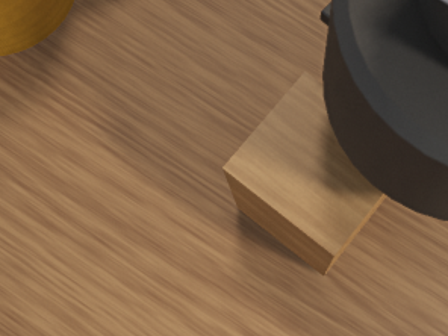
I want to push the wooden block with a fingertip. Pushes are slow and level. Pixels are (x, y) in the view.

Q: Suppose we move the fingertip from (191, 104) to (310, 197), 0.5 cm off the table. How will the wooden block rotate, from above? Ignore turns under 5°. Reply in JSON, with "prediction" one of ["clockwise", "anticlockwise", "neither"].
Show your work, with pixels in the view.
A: In the view, it goes mostly right.
The center of mass is at (315, 183). Projected to the push's height, it's at (312, 199).
The push's line passes through the center of mass.
Pushing right, through the center of mass, slides it with almost no turn.
Answer: {"prediction": "neither"}
